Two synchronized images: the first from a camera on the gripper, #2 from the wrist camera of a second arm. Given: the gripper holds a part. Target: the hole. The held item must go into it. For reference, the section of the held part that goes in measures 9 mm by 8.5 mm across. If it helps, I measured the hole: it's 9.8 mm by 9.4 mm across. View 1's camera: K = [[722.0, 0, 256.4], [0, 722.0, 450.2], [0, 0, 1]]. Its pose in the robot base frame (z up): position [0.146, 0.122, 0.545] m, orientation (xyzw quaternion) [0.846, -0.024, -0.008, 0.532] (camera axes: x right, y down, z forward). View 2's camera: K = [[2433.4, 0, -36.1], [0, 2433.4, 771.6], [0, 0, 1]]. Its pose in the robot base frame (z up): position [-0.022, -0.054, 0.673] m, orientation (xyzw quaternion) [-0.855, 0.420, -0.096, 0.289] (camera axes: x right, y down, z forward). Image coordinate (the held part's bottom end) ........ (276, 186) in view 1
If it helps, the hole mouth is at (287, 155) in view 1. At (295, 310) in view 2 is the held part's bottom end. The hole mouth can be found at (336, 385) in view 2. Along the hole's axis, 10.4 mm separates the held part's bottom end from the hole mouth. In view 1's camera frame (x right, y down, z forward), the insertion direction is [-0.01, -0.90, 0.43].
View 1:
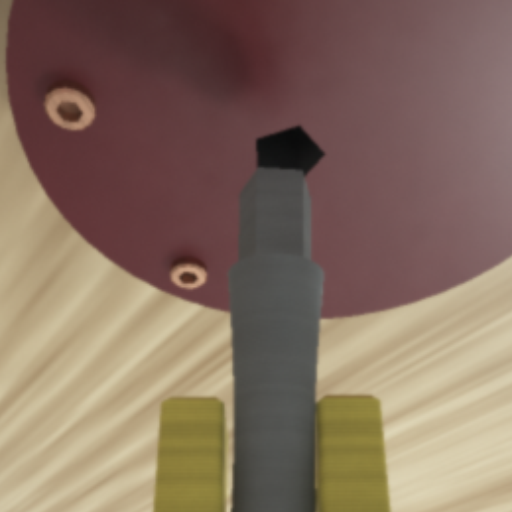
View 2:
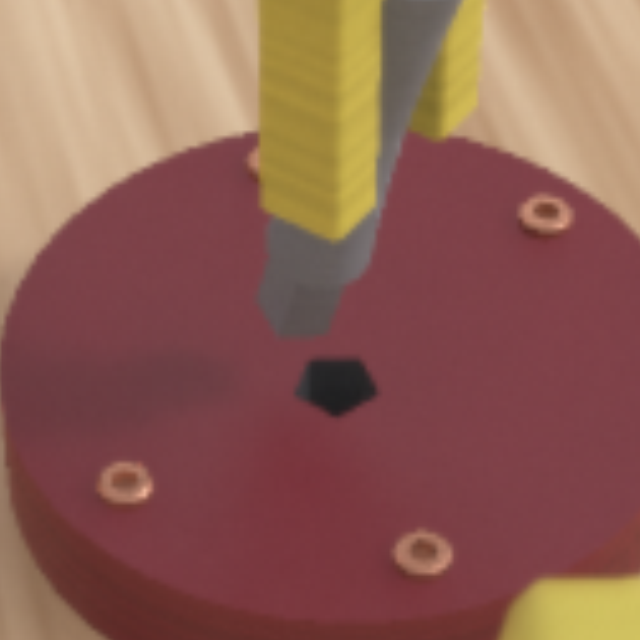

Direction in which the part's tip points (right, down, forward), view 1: [0.01, -0.98, 0.21]
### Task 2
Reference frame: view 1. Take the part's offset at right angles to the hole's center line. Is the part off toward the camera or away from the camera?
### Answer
toward the camera
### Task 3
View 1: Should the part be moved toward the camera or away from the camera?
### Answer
away from the camera
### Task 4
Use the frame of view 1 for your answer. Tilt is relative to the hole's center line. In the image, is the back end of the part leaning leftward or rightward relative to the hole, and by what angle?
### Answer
Leftward, 2.3°
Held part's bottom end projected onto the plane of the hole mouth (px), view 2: (292, 376)
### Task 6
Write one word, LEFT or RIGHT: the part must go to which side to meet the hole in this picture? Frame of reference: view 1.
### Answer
RIGHT
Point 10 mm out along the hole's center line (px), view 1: (289, 211)
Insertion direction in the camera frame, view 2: [0.08, 0.57, 0.81]
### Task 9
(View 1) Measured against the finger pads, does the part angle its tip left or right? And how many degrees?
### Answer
Right, 1.2°
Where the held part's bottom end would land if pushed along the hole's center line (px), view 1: (274, 126)
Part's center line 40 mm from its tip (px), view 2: (378, 66)
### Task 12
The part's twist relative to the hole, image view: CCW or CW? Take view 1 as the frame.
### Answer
CW
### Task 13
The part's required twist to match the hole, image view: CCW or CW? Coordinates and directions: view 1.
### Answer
CCW
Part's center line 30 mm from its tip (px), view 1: (274, 420)
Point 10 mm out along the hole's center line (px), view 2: (340, 322)
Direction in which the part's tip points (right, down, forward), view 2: [-0.08, 0.42, 0.90]
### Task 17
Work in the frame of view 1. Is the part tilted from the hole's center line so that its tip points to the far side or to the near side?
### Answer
Near side
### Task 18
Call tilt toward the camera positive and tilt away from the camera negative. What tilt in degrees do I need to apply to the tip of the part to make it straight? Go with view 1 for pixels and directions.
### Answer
-13.3°
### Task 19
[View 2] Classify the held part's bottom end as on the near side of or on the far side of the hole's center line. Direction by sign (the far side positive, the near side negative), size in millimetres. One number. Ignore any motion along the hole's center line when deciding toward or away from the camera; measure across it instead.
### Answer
+1.2
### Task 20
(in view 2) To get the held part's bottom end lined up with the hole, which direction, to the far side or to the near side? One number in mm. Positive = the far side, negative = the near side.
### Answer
-1.2
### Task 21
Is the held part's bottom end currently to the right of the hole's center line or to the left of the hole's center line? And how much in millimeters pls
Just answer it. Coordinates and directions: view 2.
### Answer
Left, 5.0 mm
